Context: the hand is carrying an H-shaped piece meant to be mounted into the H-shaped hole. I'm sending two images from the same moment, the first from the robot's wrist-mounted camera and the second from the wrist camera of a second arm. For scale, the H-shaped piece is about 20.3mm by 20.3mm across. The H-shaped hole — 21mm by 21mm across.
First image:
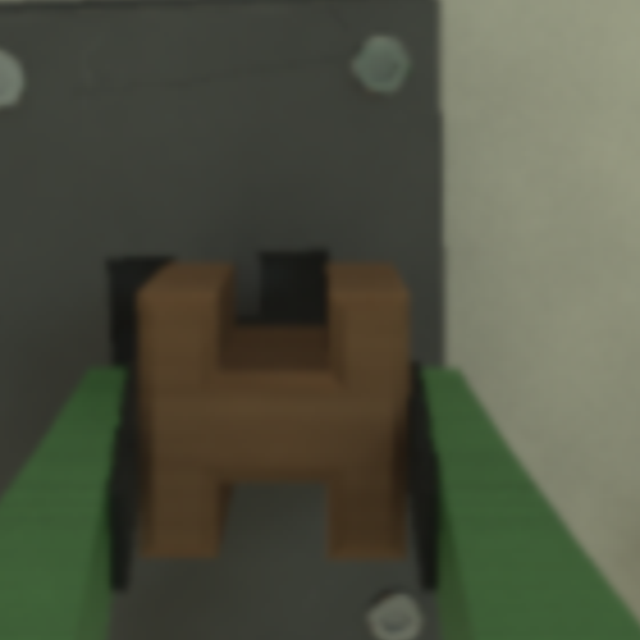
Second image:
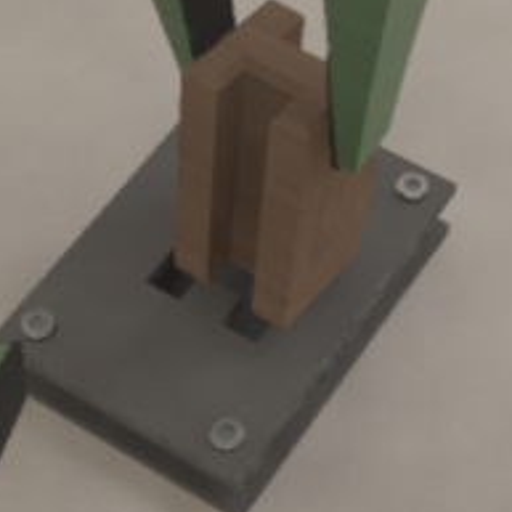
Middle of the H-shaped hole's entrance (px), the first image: (222, 362)
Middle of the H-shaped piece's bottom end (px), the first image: (280, 371)
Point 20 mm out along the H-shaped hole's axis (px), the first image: (216, 423)
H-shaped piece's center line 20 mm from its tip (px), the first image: (277, 397)
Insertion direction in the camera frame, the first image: [0.01, -0.31, 0.95]
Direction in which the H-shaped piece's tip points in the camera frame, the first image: [0.02, -0.15, 0.99]
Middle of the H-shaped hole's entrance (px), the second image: (237, 265)
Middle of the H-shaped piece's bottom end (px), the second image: (267, 263)
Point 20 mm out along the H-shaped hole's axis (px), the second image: (233, 187)
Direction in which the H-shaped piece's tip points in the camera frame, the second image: [-0.09, 0.59, 0.80]
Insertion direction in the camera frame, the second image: [-0.01, 0.48, 0.88]
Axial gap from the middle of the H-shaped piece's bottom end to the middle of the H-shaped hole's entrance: 4.8 mm
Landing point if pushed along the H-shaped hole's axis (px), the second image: (267, 280)
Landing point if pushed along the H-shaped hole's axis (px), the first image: (281, 358)

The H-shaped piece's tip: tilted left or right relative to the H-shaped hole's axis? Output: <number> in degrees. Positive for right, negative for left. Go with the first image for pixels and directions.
1.2

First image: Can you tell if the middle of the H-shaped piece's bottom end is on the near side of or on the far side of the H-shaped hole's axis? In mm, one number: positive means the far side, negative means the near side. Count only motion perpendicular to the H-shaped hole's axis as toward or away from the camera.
-0.7

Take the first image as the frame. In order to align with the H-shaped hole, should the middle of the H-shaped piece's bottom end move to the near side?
No

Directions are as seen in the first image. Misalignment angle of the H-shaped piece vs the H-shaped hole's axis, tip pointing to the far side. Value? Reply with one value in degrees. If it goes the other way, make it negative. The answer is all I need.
9.3

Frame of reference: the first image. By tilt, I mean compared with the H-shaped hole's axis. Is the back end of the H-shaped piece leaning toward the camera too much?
Yes

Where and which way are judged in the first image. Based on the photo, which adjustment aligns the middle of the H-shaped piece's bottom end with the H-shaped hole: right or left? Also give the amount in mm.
5.5 mm left

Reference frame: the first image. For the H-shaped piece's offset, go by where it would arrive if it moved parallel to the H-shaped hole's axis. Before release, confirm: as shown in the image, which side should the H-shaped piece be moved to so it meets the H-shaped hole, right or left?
Left
